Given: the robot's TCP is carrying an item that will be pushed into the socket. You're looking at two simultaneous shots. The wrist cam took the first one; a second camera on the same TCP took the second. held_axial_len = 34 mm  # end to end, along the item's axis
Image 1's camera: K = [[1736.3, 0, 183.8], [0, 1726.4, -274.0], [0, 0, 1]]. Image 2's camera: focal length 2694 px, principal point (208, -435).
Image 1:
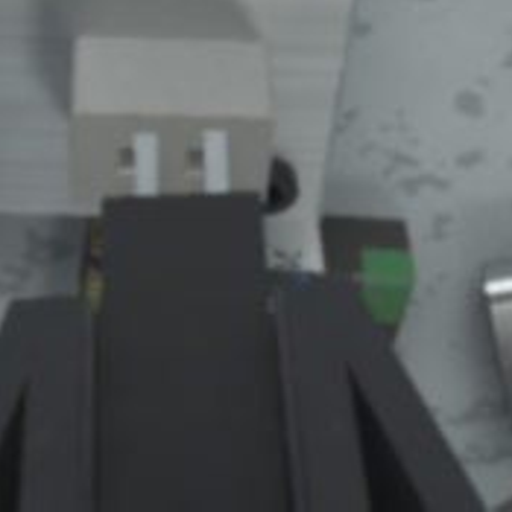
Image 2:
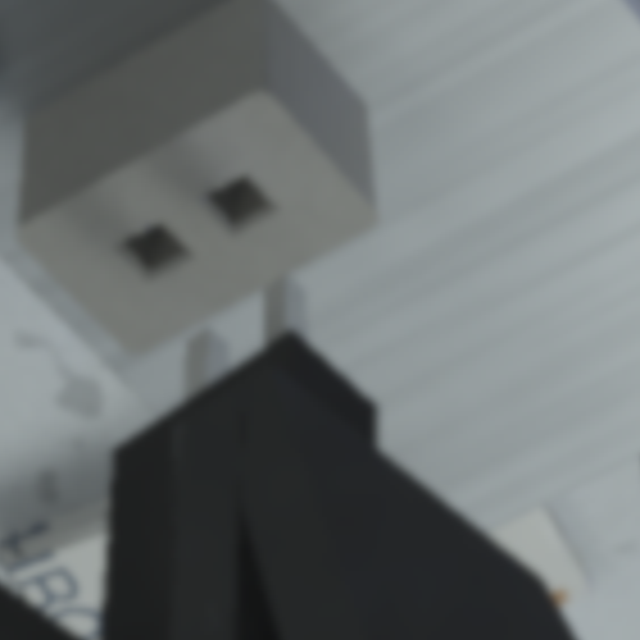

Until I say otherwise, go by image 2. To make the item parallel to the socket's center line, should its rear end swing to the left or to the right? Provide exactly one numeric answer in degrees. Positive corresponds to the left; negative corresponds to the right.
-2
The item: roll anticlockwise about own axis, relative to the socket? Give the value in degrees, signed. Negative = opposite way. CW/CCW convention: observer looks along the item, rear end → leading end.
+6
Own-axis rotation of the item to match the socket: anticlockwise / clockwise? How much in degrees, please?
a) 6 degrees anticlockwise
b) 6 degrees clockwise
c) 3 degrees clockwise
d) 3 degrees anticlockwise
b
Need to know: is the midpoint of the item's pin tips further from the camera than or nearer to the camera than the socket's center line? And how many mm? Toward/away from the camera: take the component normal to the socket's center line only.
Further, 4.0 mm
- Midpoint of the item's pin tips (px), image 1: (180, 139)
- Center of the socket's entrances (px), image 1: (170, 162)
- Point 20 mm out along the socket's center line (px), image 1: (178, 389)
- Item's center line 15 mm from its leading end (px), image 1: (186, 313)
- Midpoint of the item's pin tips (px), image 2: (245, 316)
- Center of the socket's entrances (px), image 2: (196, 227)
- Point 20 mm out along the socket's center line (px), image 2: (198, 554)
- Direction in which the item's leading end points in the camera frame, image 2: [0.02, -0.44, 0.90]
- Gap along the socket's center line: 1.9 mm
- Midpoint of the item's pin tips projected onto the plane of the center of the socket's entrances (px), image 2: (245, 288)
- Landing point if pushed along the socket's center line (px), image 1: (179, 120)
